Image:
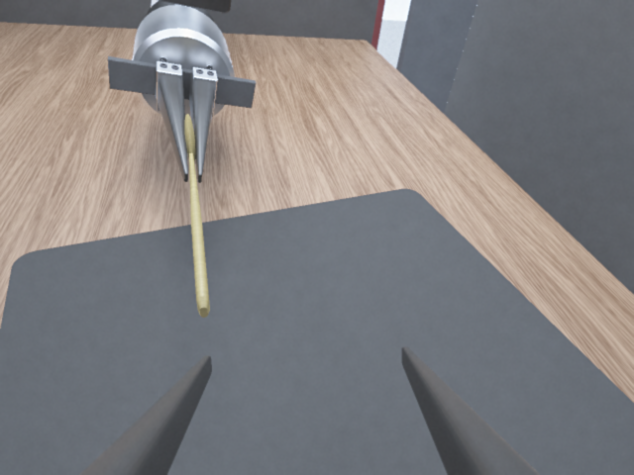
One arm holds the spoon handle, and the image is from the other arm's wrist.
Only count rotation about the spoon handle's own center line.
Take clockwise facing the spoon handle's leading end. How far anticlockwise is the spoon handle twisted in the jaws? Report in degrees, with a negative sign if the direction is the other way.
+9
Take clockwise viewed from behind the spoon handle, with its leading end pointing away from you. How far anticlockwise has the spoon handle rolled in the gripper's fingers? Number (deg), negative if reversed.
-9
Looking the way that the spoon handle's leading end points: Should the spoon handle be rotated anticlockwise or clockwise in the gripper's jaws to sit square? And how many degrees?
9 degrees anticlockwise
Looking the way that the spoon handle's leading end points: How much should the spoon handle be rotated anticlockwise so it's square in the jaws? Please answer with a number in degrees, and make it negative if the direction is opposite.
+9
